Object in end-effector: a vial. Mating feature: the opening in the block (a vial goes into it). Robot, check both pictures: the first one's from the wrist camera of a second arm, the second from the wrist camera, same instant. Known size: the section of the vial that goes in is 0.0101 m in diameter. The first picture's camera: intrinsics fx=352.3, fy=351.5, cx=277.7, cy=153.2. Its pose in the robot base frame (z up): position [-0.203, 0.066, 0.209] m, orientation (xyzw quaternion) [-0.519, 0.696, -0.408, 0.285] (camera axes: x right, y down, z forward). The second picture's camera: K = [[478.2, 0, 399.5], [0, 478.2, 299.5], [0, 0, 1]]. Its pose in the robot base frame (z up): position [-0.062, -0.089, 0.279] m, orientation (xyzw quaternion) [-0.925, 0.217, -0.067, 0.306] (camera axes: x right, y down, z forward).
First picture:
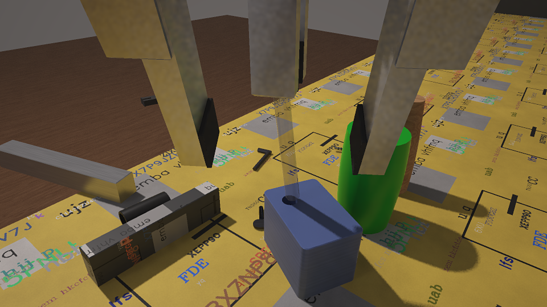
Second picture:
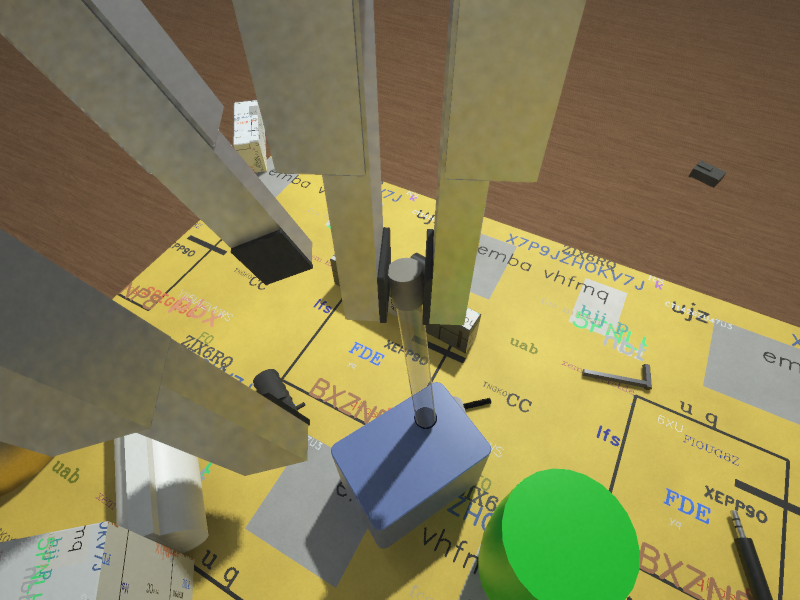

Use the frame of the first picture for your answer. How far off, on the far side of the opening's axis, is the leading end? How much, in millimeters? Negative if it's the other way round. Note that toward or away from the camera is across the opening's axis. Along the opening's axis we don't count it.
0
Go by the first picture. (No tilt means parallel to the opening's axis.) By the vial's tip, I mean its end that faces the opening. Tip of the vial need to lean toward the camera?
Yes
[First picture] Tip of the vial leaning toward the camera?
No
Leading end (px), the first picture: [292, 196]
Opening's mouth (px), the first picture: [289, 200]
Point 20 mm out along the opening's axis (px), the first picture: [291, 177]
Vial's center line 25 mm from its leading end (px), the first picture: [289, 170]
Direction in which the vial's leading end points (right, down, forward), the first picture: [0.11, 0.81, 0.57]
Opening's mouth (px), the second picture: [425, 417]
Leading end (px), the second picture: [425, 419]
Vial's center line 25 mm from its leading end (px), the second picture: [421, 391]
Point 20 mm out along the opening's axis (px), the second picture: [427, 401]
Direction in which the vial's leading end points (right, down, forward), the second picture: [0.11, 0.68, 0.72]
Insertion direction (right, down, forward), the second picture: [0.01, 0.59, 0.80]
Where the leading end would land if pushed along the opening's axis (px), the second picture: [425, 421]
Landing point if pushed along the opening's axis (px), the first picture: [292, 200]
